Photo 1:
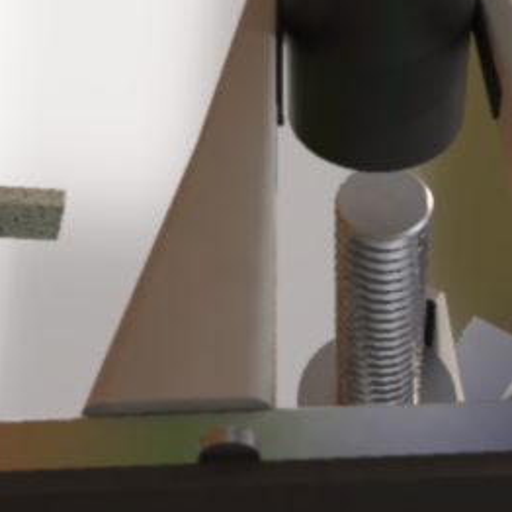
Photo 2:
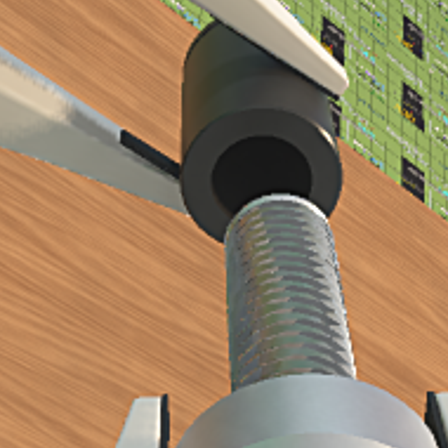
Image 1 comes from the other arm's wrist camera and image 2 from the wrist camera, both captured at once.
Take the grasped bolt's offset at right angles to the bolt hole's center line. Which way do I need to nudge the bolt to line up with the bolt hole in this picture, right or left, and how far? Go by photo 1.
Left, 1.7 mm
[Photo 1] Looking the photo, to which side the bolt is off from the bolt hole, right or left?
Right
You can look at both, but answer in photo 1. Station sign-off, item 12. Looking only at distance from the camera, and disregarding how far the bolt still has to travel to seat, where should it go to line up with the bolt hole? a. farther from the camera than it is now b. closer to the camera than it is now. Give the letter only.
b
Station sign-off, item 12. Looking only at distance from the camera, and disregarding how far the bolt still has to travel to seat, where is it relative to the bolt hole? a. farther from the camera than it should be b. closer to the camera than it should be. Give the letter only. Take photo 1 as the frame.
a
